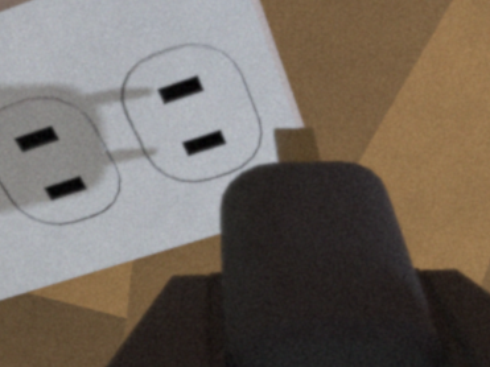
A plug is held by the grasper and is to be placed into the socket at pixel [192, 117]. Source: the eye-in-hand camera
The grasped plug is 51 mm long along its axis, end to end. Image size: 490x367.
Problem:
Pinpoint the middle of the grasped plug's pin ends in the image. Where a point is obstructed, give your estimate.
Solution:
(291, 164)
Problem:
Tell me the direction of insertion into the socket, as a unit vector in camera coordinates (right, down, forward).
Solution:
[-0.02, -0.56, 0.83]
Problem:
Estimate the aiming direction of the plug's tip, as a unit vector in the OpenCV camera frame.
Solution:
[-0.02, -0.56, 0.83]
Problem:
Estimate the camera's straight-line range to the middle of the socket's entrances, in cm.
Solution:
15.4 cm
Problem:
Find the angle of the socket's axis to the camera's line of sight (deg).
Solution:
29
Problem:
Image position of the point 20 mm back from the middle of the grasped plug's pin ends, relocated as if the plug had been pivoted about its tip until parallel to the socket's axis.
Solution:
(304, 238)
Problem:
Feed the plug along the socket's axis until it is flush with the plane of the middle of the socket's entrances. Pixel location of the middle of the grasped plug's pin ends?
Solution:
(279, 92)
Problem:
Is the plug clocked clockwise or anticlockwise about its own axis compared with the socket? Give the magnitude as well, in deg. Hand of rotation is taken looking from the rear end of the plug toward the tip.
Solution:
19 deg clockwise
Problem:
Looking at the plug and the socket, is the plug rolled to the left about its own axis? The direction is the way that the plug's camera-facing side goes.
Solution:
No
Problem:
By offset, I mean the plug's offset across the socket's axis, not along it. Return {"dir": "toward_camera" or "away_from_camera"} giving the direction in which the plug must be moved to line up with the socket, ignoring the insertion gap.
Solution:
{"dir": "away_from_camera"}
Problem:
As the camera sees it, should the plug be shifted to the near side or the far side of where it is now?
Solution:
the far side
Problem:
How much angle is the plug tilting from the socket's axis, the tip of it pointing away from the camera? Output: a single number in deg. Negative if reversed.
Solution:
0
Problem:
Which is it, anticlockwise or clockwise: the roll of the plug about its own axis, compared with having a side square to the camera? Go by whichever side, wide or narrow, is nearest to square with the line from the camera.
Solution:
Clockwise
